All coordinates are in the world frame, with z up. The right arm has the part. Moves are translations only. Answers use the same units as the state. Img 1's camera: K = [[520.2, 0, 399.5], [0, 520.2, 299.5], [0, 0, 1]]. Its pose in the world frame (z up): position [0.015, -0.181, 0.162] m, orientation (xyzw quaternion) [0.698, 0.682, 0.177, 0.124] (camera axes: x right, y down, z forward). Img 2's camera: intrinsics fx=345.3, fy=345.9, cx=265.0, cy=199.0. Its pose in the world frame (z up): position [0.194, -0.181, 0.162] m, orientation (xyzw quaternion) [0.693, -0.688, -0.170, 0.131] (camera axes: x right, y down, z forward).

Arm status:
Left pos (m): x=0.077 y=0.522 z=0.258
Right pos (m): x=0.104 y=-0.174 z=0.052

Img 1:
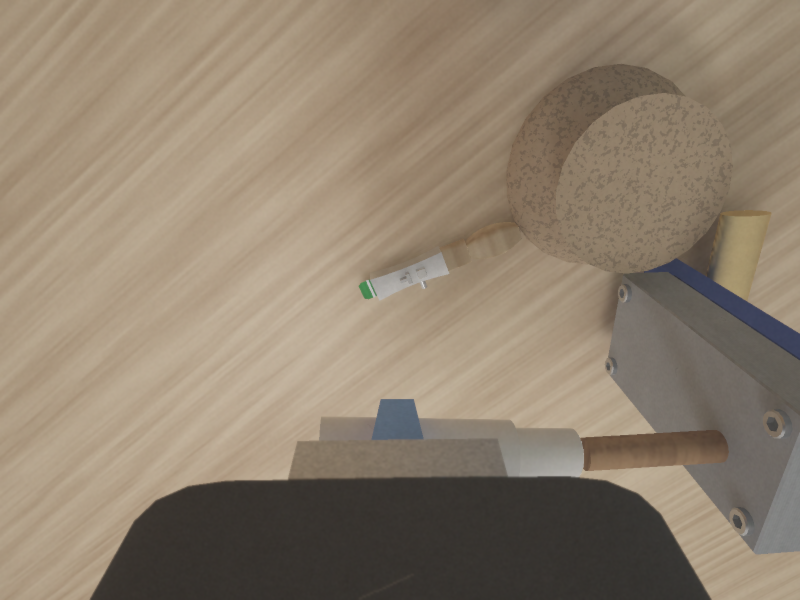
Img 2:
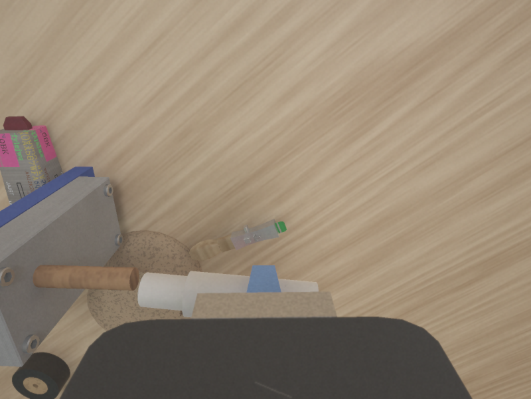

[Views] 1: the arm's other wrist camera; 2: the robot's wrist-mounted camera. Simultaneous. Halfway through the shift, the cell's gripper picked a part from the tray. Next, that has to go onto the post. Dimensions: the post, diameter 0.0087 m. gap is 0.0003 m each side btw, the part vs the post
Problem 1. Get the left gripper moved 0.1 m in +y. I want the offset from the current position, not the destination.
x=0.000 y=0.100 z=0.000

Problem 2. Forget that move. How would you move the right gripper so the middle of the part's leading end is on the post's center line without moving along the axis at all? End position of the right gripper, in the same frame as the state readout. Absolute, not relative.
x=0.107 y=-0.174 z=0.049
